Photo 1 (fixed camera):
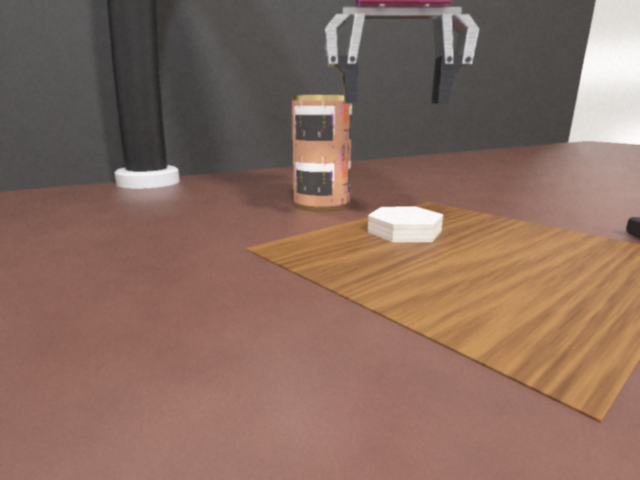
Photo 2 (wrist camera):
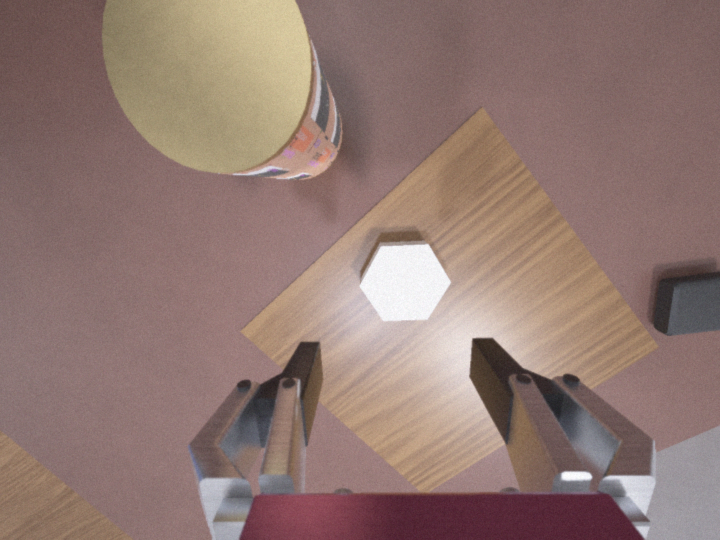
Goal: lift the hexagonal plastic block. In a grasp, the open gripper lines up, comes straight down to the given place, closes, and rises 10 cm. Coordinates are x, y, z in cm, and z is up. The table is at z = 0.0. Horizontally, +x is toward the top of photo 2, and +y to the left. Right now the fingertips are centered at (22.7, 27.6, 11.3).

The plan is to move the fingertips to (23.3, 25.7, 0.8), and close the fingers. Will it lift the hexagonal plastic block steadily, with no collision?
No.

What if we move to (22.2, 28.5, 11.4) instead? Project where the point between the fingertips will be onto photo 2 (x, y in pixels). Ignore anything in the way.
(376, 371)

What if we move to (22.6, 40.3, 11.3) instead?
(117, 357)
